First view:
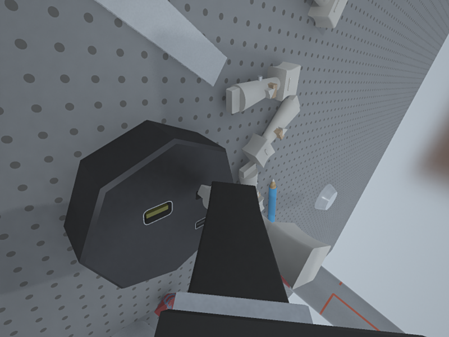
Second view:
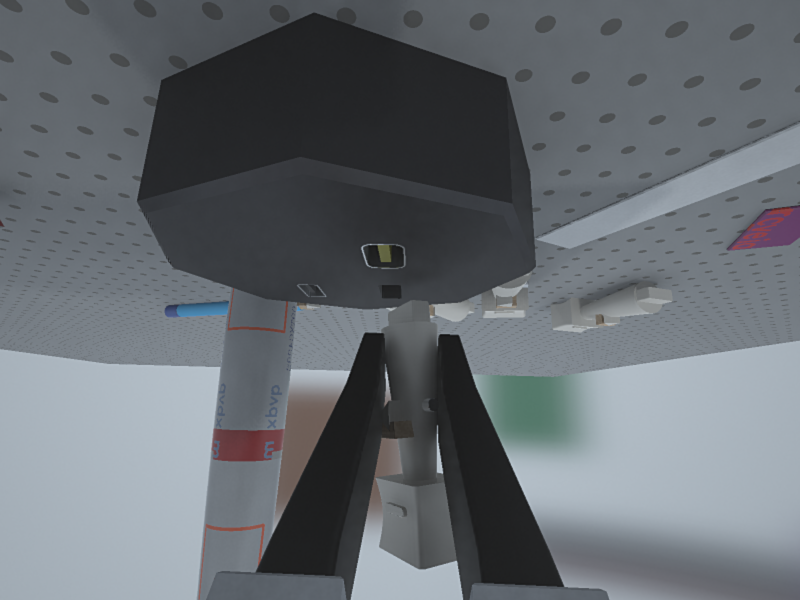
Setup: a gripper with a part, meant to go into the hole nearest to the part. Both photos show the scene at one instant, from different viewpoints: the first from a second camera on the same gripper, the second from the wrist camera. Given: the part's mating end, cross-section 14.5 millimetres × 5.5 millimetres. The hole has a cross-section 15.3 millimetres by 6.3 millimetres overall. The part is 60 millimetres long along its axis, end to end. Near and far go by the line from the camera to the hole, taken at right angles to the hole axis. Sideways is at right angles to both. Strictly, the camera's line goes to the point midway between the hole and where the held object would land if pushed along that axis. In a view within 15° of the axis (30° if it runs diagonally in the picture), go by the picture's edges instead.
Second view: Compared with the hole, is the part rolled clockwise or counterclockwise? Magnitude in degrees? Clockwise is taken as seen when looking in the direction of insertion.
Clockwise, 30°

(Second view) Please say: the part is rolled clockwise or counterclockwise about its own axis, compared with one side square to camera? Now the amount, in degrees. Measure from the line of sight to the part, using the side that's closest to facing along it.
Clockwise, 31°

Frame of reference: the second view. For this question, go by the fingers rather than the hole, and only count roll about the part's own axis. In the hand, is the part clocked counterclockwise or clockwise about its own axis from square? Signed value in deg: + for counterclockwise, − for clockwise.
-30

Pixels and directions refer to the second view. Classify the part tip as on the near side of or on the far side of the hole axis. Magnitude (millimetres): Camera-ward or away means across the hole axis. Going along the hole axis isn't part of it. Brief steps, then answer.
The second view: tip at [407, 307], hole at [390, 292]
The first view: tip at [208, 190], hole at [206, 191]
Let g be the gap along the axis, d the offset away from the second view's camera, and s the offset to the right in the second view
s ≈ 4.8 mm
In the second view it looks 4.0 mm out along the axis: 0.97 g + 0.26 d - 0.01 s = 4.0
In the first view it looks -0.6 mm across the axis (down is positive): -0.73 d - 0.68 s = -0.6
Solving: g = 5.2 mm, d = -3.6 mm
=> Near side, 3.6 mm

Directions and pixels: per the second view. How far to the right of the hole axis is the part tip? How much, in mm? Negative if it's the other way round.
4.8

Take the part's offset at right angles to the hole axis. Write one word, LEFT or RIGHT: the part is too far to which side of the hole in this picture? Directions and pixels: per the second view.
RIGHT

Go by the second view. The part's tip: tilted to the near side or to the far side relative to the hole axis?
Far side

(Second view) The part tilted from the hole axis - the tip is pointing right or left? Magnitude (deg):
Left, 5°

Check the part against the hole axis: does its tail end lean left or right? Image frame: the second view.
Right
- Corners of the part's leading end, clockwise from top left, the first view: [201, 184], [218, 188], [215, 196], [197, 193]
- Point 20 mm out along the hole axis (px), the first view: [231, 211]
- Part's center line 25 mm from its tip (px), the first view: [242, 215]
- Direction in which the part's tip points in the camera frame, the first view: [-0.65, -0.37, 0.66]
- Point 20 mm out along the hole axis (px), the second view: [388, 361]
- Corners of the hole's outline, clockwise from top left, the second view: [378, 284], [400, 285], [402, 298], [381, 298]
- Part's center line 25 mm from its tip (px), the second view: [414, 399]
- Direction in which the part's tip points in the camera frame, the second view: [-0.06, -0.96, 0.28]
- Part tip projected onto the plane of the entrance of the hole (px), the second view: [407, 289]
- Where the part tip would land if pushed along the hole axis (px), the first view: [202, 186]
